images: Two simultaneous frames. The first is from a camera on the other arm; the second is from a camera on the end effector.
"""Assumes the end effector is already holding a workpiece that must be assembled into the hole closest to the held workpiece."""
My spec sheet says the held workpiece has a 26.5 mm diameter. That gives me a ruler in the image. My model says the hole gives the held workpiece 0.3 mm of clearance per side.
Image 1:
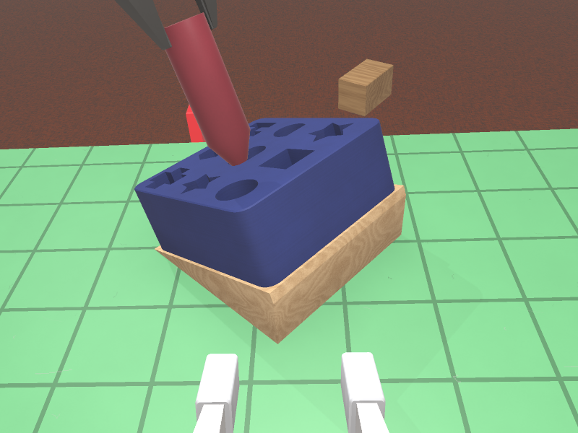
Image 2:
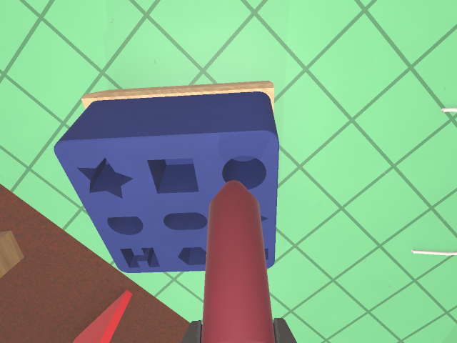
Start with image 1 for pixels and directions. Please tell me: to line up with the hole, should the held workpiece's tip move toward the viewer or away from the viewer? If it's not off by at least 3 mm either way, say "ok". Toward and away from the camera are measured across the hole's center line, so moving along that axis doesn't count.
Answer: ok

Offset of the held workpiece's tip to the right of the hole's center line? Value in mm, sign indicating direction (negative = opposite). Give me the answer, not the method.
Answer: +7

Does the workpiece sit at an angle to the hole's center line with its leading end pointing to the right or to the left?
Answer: Right

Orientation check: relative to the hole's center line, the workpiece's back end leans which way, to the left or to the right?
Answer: Left

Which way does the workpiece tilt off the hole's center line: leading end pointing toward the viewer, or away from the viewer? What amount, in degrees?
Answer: 2 deg toward

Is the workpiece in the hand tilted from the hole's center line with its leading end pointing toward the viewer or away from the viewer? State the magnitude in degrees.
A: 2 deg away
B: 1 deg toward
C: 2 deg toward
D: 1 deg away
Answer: C
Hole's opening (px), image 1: (236, 189)
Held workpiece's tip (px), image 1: (239, 161)
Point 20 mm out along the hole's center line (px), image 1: (225, 159)
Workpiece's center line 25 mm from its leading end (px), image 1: (222, 122)
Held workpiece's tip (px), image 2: (233, 186)
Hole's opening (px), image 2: (244, 173)
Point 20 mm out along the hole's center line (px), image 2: (244, 196)
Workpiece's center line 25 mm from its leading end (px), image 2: (234, 222)
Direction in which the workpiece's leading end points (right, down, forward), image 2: [-0.02, -0.66, 0.75]
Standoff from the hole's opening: 16 mm
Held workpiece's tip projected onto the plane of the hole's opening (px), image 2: (233, 169)
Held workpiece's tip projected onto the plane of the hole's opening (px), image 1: (247, 185)

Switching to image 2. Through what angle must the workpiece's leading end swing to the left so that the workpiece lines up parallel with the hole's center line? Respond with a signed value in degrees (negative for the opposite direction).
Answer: -2
